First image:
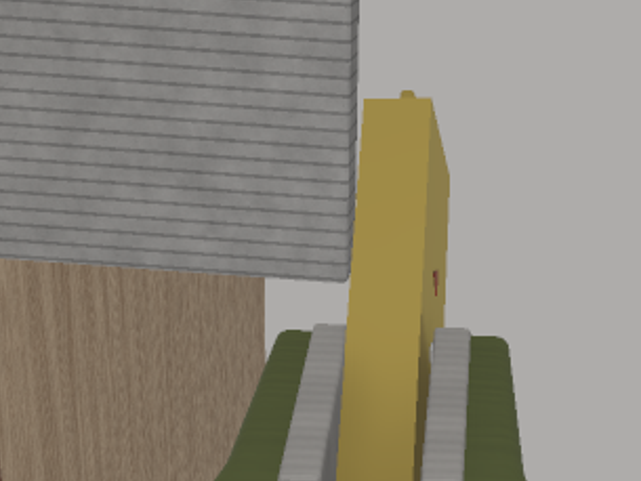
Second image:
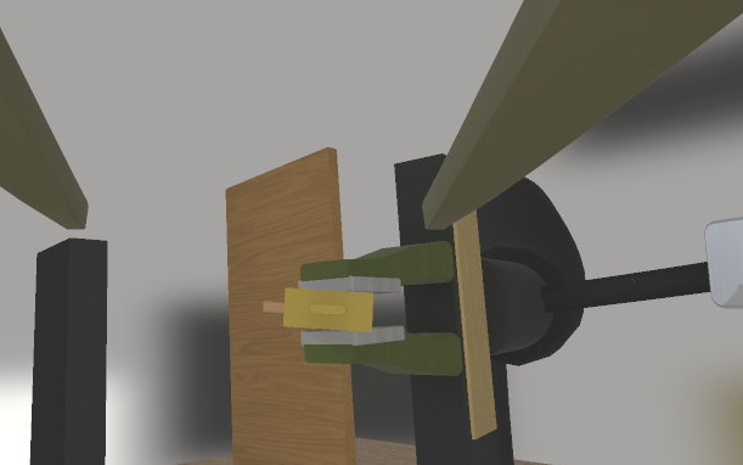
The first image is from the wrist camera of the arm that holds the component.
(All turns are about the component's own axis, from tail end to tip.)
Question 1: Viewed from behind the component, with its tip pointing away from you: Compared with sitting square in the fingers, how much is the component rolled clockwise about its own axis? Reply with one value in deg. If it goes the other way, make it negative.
-6

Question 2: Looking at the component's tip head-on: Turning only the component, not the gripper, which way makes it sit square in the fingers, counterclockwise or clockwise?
Counterclockwise
